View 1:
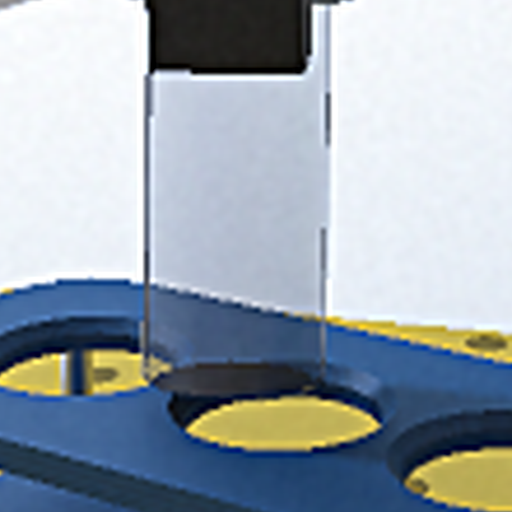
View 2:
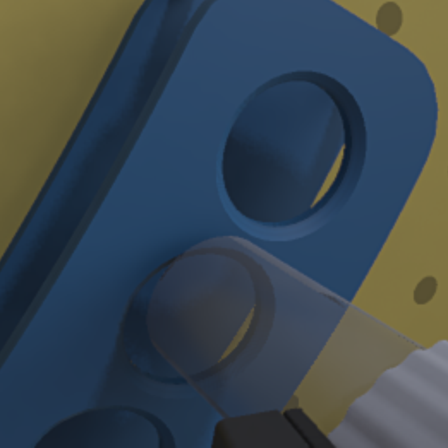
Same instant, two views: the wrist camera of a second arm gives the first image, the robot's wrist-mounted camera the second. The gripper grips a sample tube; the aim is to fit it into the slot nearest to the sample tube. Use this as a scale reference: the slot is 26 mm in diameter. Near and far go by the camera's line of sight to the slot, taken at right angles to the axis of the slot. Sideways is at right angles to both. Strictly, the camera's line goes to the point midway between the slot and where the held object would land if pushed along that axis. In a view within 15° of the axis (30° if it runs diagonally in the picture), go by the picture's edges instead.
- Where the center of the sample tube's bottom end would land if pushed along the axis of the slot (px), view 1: [234, 401]
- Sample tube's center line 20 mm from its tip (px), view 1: [236, 230]
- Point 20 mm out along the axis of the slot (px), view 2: [242, 380]
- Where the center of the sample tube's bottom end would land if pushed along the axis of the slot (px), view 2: [202, 293]
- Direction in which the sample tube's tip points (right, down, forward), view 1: [-0.02, 1.00, 0.09]

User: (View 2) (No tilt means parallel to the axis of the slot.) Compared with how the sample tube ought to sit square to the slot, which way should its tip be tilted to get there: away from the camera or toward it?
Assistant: Away from the camera

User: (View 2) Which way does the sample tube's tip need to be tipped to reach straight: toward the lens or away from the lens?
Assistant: Away from the lens, by 6°.
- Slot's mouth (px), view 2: [198, 326]

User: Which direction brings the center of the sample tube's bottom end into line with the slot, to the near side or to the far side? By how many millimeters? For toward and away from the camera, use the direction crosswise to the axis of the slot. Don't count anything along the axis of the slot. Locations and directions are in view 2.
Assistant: 4.8 mm to the far side

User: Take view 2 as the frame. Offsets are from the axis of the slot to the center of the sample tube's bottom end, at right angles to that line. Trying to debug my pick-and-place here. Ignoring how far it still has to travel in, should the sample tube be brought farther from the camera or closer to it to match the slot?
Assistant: Farther
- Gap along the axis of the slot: 2.8 mm
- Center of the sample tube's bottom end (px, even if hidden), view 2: [208, 299]
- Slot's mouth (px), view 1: [283, 402]
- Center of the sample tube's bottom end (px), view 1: [234, 381]
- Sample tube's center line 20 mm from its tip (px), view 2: [271, 350]
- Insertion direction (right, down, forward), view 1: [0.00, 0.97, 0.23]

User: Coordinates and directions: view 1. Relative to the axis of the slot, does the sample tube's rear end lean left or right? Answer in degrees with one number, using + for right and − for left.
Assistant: 2

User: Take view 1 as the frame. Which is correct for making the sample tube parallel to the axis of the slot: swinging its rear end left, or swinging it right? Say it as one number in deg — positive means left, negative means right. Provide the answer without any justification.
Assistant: 2
